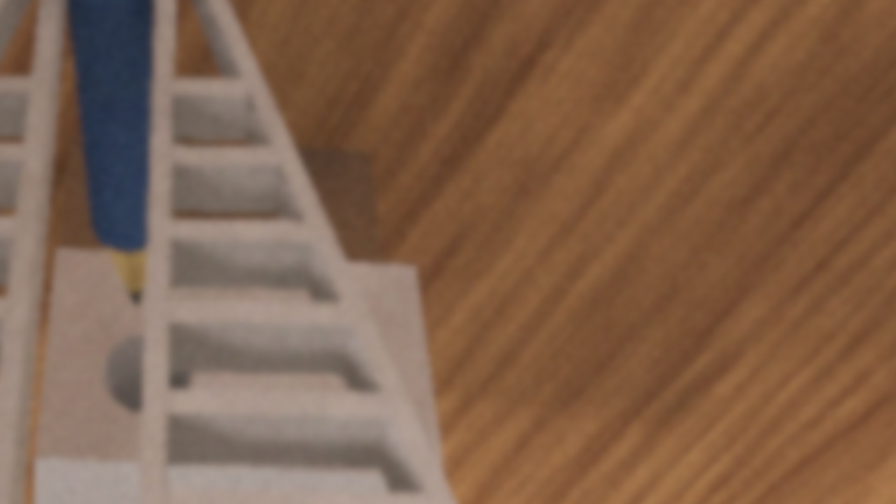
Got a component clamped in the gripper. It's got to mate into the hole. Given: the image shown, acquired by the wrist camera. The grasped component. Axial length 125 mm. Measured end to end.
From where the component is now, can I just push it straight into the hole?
No. Tilt the component's rear end 4 degrees to the right and 5 degrees away from the viewer, pivoting on its leading end. Shift the component 2 mm to the right and 4 mm toward the viewer. Then slide it straight in.
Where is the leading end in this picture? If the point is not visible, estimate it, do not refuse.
[136, 302]
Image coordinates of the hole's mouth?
[147, 372]
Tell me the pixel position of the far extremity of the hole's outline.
[149, 333]
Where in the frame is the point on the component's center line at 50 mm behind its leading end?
[115, 35]
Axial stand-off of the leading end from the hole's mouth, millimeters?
8 mm
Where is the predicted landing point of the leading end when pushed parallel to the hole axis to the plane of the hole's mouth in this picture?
[134, 343]
